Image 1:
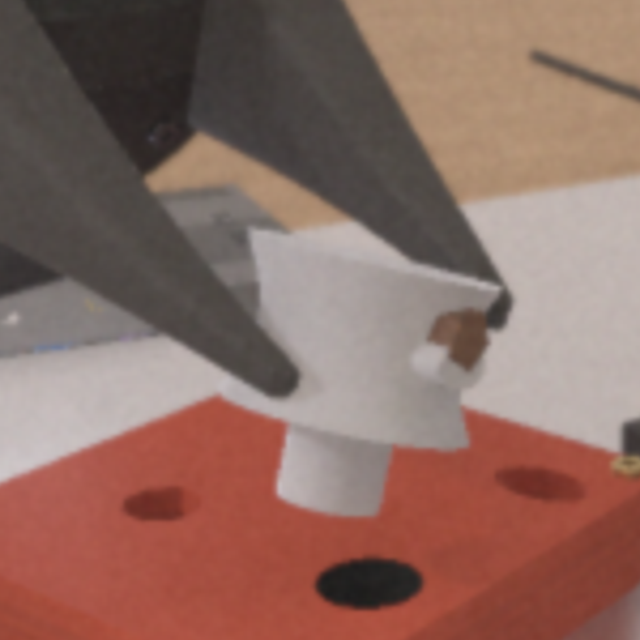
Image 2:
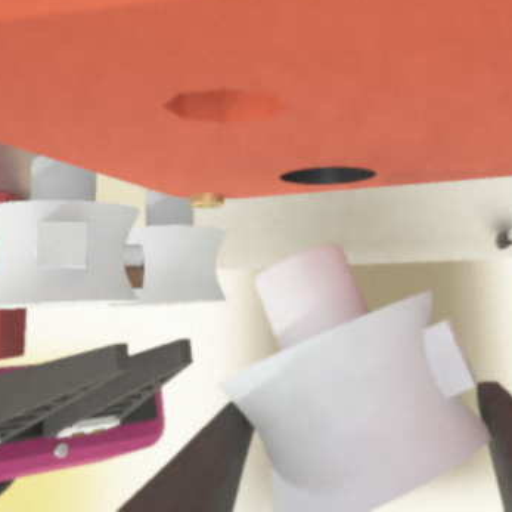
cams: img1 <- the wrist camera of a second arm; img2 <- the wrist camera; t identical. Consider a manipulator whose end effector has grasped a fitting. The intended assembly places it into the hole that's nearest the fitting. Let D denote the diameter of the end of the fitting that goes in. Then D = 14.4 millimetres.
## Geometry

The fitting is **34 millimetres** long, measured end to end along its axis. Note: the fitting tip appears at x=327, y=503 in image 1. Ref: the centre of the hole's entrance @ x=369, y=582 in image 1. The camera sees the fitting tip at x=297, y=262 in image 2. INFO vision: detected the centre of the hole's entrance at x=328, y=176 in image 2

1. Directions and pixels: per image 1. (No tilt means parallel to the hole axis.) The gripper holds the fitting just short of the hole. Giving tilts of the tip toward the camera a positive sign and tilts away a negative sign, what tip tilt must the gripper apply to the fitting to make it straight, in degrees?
-15°
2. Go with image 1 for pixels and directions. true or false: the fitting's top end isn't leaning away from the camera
false
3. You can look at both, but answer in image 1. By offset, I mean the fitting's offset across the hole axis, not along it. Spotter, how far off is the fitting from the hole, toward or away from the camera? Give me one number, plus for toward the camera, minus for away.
+1.4 mm
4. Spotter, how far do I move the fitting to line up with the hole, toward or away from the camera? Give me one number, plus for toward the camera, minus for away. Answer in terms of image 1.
-1.4 mm
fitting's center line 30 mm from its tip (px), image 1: x=370, y=291
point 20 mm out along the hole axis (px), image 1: x=363, y=456
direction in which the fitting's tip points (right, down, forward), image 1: [-0.23, 0.95, 0.21]
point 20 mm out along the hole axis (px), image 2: x=332, y=301
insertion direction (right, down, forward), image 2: [-0.05, -0.98, 0.21]
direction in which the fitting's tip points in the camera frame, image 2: [-0.39, -0.89, 0.23]
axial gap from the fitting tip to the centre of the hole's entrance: 13.7 mm
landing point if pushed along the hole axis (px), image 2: x=295, y=175
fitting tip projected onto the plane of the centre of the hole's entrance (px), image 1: x=332, y=589
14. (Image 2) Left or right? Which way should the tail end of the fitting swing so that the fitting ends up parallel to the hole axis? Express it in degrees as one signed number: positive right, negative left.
-20
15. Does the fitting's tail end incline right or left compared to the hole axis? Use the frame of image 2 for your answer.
right
